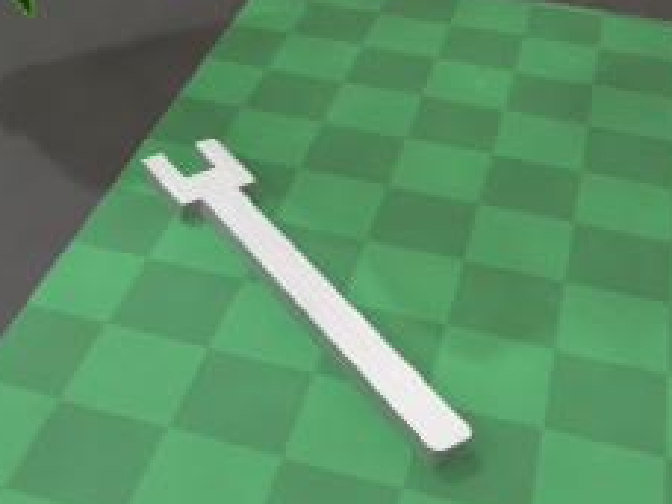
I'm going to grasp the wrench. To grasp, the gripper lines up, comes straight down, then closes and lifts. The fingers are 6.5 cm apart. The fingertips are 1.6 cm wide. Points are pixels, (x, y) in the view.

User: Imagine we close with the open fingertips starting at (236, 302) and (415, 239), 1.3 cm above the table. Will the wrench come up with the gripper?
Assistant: No
